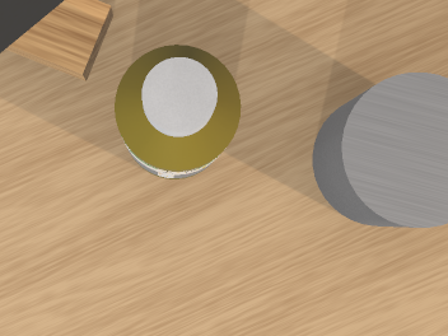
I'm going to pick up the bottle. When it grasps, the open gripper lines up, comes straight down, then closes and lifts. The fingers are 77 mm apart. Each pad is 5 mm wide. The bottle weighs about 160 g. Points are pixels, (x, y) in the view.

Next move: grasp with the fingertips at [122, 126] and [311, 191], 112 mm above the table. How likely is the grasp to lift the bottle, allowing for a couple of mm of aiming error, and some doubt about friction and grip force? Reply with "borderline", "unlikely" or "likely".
unlikely
